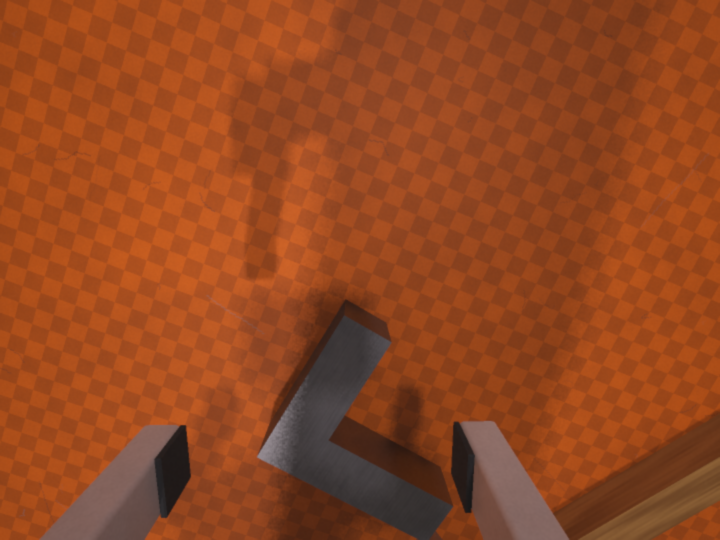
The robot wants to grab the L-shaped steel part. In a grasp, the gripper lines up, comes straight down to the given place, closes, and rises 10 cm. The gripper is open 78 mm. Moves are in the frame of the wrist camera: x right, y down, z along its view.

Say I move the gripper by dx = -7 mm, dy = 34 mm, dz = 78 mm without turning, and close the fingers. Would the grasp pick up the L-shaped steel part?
Yes

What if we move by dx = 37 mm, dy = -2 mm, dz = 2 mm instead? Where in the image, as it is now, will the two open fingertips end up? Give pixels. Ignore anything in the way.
(314, 442) and (571, 438)

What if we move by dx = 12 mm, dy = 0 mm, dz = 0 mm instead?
(229, 450) and (491, 447)

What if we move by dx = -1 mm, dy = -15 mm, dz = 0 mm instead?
(185, 401) and (448, 398)

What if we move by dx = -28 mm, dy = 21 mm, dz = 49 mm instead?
(175, 444) and (357, 442)

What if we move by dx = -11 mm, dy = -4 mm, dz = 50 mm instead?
(216, 386) and (398, 384)

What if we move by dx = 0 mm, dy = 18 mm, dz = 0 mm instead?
(189, 511) and (451, 507)

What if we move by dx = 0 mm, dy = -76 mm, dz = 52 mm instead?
(243, 217) and (422, 216)
